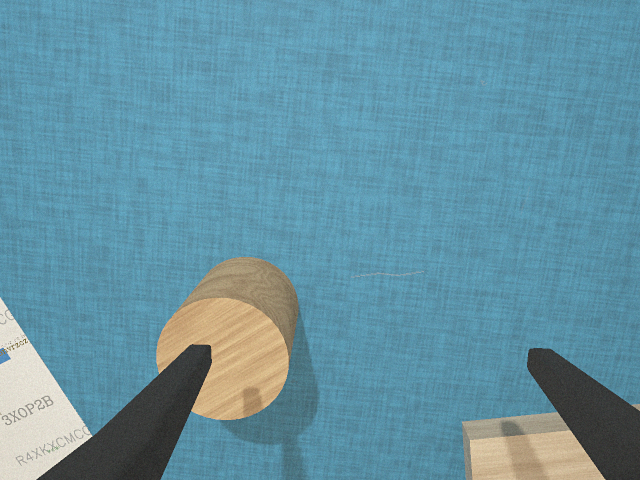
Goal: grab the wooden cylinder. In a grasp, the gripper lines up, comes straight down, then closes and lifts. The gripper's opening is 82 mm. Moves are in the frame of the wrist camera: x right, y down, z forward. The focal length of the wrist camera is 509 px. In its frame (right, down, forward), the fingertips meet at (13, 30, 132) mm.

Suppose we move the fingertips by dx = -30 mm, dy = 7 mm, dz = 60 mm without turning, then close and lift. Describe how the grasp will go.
It's held firmly, and lifts cleanly.

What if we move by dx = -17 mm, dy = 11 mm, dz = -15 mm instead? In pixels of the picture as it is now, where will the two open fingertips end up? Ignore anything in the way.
(124, 417) and (481, 423)
